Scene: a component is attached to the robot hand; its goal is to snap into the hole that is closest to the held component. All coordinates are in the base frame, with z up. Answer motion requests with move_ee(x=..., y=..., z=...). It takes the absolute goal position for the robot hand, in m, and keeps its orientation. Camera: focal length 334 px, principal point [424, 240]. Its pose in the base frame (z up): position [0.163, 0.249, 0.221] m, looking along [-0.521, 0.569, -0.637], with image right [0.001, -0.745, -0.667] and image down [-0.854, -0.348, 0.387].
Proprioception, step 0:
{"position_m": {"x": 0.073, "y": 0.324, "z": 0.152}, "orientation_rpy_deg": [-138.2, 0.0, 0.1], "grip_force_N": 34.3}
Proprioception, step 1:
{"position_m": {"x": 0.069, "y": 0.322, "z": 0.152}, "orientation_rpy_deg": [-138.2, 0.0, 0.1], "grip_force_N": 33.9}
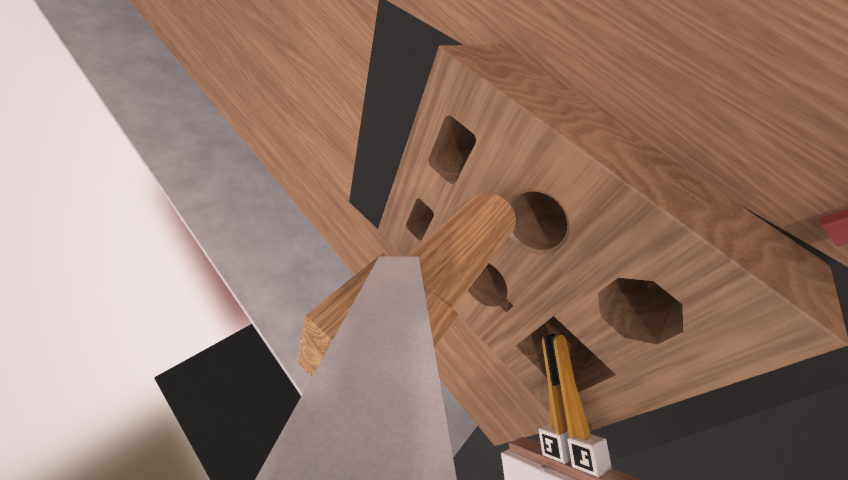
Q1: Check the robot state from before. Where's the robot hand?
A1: {"x": 0.069, "y": 0.322, "z": 0.152}
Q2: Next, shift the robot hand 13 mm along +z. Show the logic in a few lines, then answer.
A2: Now at {"x": 0.069, "y": 0.322, "z": 0.152}
Move by {"x": 0.000, "y": 0.000, "z": 0.013}
x: 0.069 + 0.000 = 0.069
y: 0.322 + 0.000 = 0.322
z: 0.152 + 0.013 = 0.165
Answer: move_ee(x=0.069, y=0.322, z=0.165)
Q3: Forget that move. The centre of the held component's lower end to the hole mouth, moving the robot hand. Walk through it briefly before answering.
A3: Now at {"x": 0.069, "y": 0.322, "z": 0.152}
Move by {"x": -0.001, "y": -0.021, "z": -0.012}
x: 0.069 - 0.001 = 0.068
y: 0.322 - 0.021 = 0.301
z: 0.152 - 0.012 = 0.140
Answer: move_ee(x=0.068, y=0.301, z=0.140)
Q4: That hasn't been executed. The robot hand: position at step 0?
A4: {"x": 0.073, "y": 0.324, "z": 0.152}
